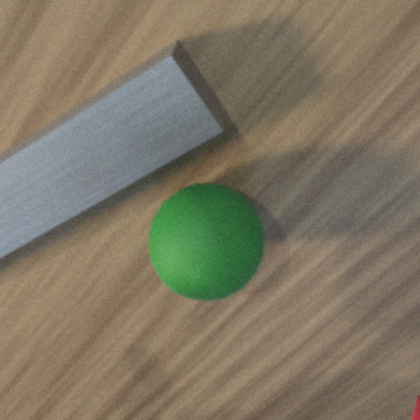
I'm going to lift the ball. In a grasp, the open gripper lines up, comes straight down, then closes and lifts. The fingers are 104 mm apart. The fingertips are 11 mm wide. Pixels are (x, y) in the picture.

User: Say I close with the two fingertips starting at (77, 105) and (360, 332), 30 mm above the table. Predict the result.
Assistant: It slips out as the fingers close.
